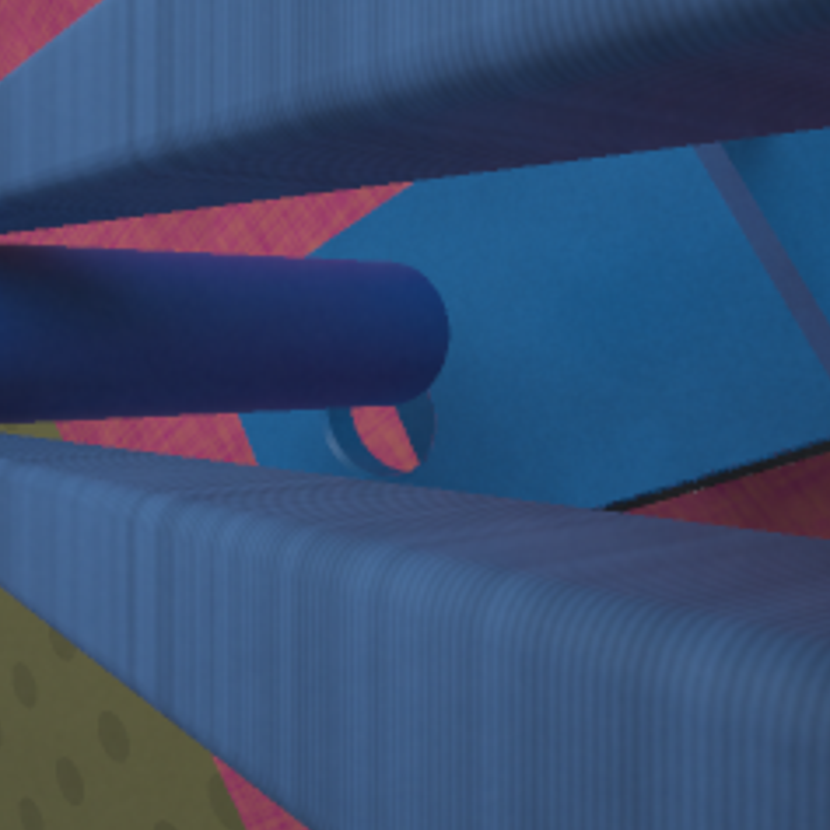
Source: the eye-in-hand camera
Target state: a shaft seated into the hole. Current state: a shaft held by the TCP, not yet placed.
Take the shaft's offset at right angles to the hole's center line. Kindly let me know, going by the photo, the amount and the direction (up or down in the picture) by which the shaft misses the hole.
Up, 12 mm
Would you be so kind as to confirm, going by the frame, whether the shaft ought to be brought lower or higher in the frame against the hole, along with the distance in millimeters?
Lower, 12 mm
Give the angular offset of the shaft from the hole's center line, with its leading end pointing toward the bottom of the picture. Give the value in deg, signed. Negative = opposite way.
5
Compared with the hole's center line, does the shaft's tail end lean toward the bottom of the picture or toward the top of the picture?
up
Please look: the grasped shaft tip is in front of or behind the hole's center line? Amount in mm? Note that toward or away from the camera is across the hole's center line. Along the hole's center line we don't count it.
in front, 26 mm
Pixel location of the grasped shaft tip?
(383, 333)
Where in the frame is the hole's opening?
(374, 415)
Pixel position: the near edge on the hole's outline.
(428, 408)
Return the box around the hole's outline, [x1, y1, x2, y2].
[323, 353, 429, 477]
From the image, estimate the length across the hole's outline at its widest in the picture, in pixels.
126 px
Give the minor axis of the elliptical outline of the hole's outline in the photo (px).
103 px
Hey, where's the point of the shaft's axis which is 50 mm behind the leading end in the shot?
(86, 333)
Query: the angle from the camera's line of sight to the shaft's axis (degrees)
38°
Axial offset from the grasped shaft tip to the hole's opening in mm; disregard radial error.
26 mm
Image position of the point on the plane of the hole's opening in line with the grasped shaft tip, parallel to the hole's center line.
(502, 318)
